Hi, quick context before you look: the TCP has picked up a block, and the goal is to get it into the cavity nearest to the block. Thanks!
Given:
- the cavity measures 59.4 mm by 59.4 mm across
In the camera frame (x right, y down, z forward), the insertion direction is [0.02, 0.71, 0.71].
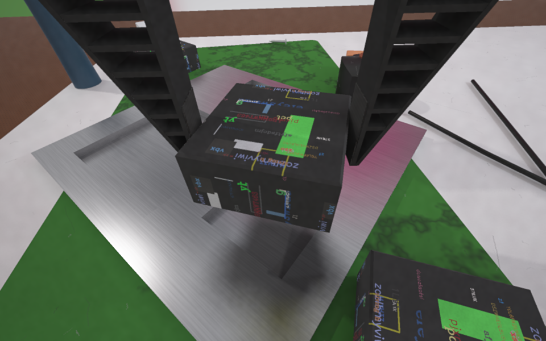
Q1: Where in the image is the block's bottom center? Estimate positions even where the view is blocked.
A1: [276, 169]

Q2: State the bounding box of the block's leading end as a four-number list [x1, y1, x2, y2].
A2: [197, 129, 339, 231]

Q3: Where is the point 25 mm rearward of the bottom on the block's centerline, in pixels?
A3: [275, 127]

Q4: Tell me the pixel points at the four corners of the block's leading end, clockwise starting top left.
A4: [242, 129], [339, 143], [326, 231], [197, 202]

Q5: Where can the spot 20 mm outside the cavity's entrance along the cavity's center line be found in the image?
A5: [270, 187]

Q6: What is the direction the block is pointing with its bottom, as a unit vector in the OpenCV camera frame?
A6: [0.02, 0.71, 0.71]

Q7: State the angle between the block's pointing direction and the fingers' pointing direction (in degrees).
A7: 0°

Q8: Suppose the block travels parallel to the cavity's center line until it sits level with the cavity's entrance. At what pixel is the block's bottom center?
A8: [277, 212]

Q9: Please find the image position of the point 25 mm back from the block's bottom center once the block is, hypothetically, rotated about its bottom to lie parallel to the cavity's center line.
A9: [275, 127]

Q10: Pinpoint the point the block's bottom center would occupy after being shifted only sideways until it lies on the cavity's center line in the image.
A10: [269, 166]

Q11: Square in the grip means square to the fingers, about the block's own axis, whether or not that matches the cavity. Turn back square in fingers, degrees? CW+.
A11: -16°

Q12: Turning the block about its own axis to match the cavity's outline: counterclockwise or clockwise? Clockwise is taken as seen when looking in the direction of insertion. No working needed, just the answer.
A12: Clockwise

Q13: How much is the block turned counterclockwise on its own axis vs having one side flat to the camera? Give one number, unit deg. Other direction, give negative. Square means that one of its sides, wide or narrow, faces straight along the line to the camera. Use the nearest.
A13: -16

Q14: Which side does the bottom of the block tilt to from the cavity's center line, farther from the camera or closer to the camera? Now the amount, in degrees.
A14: 0°

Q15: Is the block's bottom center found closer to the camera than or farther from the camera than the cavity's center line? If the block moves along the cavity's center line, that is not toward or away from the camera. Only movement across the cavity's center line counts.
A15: Closer
